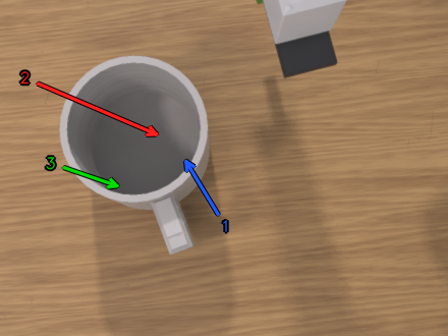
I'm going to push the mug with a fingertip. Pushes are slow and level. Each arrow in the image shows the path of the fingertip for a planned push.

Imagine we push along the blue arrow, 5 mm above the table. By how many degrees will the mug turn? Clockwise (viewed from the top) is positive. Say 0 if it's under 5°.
-22
